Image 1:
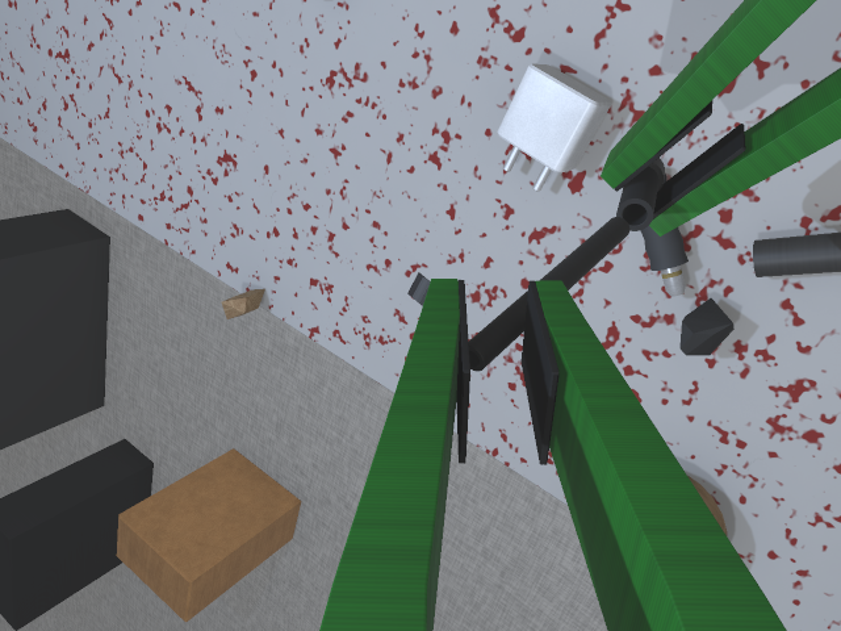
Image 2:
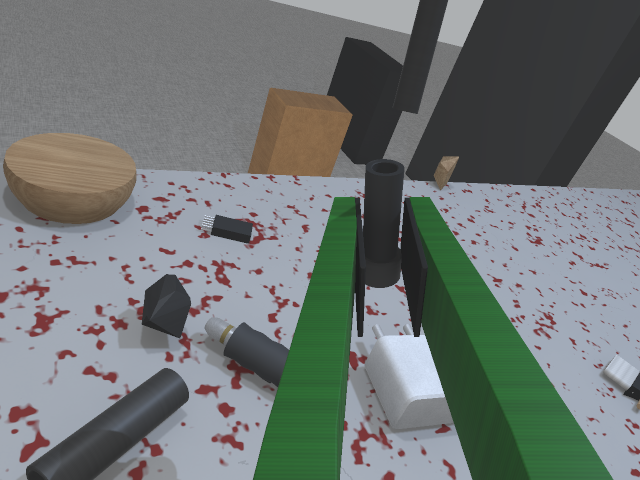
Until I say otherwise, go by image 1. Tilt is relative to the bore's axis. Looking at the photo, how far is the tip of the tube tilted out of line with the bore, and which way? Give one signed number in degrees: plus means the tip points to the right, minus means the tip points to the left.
19°
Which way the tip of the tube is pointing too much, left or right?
It points too much to the right.
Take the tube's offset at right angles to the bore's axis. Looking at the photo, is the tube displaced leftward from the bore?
Yes
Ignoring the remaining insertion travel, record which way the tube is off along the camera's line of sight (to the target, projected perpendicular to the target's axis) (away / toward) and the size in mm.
Toward, 2 mm
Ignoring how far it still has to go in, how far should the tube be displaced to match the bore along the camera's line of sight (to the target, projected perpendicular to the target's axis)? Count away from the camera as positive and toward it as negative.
+2 mm
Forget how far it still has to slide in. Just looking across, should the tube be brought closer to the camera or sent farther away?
farther away
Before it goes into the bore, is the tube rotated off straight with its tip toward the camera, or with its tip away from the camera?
It's rotated with its tip toward the camera.
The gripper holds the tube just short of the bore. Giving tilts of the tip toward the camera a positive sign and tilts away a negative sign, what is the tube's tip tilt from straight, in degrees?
+5°
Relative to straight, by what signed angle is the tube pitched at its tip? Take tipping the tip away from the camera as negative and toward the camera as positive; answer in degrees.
+5°
